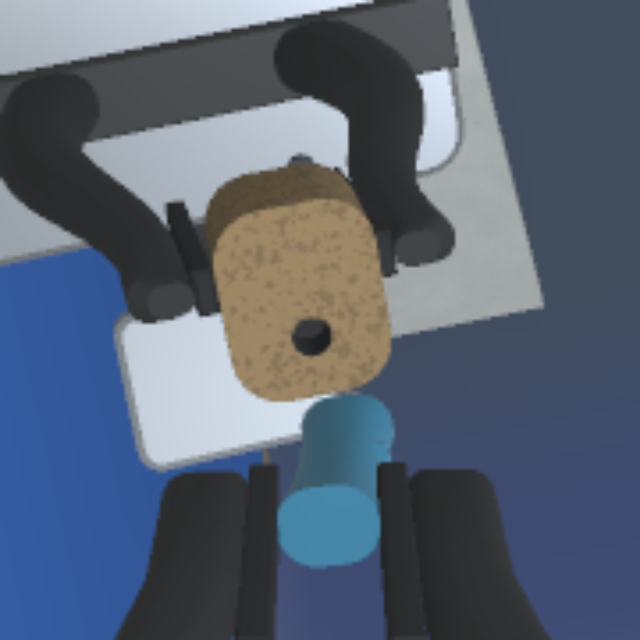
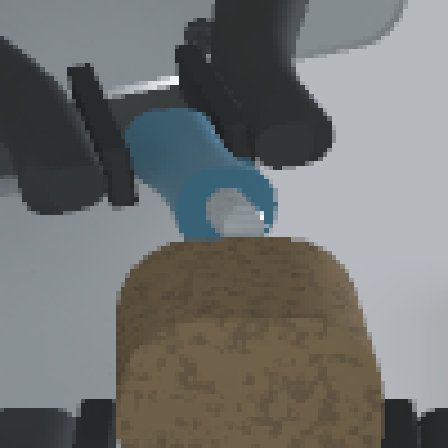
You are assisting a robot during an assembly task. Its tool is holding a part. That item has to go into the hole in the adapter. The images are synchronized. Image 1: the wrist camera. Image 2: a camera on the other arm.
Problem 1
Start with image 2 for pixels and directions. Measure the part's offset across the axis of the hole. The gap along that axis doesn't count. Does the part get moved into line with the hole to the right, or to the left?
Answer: left
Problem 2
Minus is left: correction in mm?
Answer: -1.4 mm
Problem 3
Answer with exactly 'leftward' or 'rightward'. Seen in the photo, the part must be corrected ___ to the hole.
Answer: leftward
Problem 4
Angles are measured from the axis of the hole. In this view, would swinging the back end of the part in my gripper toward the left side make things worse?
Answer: Yes
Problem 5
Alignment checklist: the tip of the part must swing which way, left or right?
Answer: left
